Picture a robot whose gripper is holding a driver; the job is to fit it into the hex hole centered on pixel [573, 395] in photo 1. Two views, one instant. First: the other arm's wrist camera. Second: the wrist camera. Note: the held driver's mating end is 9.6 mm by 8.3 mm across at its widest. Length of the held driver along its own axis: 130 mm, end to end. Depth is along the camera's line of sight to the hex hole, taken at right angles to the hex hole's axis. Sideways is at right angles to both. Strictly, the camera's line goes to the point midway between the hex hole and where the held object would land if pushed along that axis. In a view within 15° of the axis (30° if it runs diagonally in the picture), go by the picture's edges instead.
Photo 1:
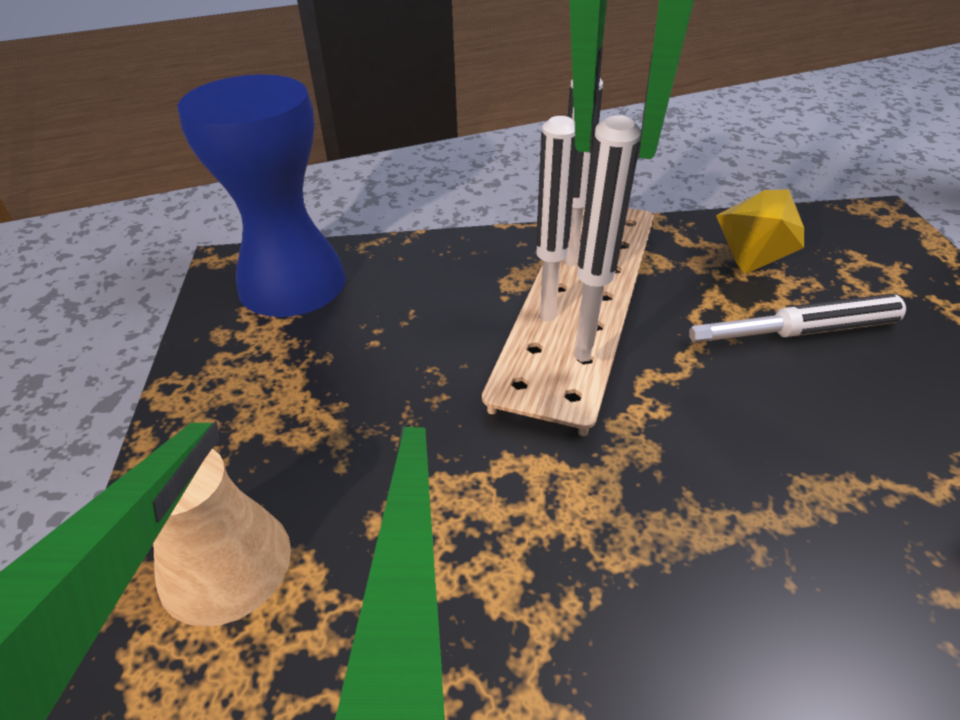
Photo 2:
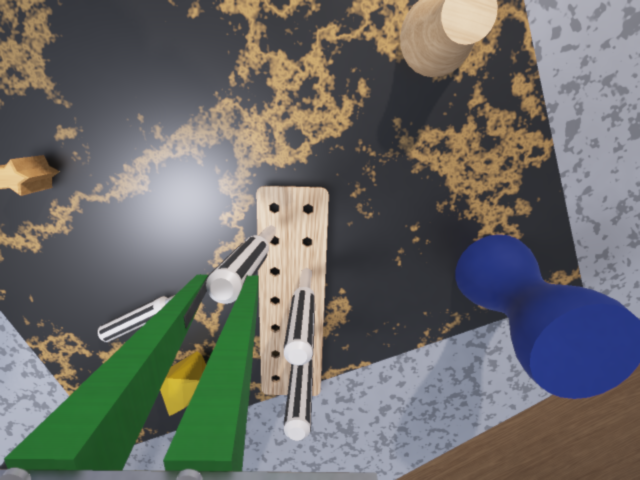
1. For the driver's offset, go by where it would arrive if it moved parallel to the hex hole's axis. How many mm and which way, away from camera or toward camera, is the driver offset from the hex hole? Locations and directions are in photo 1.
14.5 mm away from the camera.
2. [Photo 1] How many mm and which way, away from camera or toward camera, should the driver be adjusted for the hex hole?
14.5 mm toward the camera.
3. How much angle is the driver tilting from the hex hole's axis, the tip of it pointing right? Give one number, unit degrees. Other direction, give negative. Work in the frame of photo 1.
-1
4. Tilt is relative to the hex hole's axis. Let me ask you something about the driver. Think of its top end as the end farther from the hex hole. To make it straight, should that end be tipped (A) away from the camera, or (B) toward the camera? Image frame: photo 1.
A
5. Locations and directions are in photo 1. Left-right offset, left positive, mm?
-2.6 mm
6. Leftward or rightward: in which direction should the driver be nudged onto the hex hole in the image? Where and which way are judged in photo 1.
Leftward
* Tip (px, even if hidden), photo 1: [582, 355]
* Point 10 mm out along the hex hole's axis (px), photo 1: [574, 381]
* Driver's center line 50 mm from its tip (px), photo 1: [594, 283]
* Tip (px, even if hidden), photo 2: [271, 230]
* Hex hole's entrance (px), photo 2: [274, 208]
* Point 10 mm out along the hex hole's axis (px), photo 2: [272, 211]
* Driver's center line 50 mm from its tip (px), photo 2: [258, 245]
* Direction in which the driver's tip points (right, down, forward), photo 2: [0.04, -0.24, 0.97]
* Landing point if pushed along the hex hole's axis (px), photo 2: [273, 224]
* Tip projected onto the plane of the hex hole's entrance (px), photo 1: [580, 376]
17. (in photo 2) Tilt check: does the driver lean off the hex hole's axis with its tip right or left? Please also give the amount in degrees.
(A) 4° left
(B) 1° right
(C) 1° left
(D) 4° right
D
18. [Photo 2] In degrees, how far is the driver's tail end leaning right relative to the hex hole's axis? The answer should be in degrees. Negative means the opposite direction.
-4
